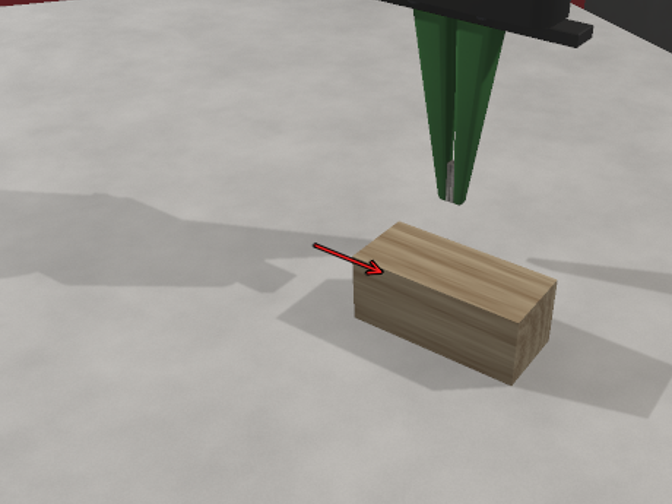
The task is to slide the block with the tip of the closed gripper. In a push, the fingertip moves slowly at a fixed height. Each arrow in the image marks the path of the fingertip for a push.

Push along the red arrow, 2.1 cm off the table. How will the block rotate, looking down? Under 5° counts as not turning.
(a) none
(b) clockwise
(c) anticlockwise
a
